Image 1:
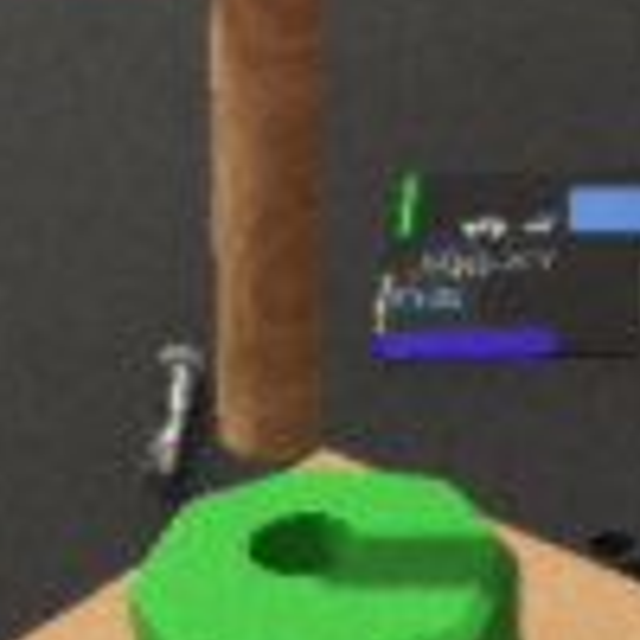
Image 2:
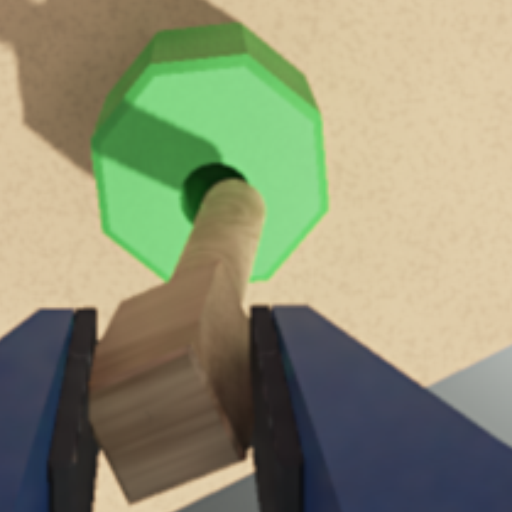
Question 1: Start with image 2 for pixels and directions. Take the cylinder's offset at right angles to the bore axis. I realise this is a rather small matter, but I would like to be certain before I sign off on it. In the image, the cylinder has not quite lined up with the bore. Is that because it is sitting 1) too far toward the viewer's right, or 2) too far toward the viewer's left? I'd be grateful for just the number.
1
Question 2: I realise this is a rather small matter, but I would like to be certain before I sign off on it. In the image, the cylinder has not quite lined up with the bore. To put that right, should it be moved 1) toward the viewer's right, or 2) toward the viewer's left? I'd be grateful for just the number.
2
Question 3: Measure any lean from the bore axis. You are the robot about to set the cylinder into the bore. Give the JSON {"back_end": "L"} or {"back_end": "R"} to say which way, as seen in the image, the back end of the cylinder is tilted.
{"back_end": "L"}
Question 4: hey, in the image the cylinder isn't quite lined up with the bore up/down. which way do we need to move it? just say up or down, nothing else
down
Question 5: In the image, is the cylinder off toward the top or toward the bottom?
Top
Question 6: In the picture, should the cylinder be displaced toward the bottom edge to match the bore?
Yes
